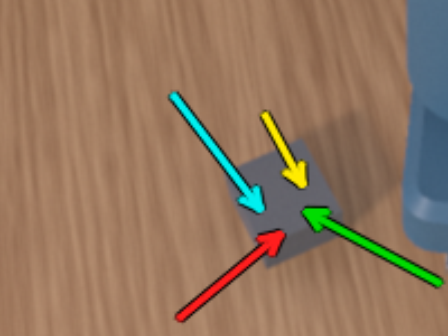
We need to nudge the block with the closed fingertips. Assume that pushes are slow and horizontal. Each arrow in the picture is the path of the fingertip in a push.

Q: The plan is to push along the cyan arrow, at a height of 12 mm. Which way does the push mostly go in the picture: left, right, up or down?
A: down

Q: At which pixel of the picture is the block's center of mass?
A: (284, 203)

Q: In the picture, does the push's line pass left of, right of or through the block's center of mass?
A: Left of it

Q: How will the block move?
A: It slides, and turns counterclockwise by about 45° (seen from above).
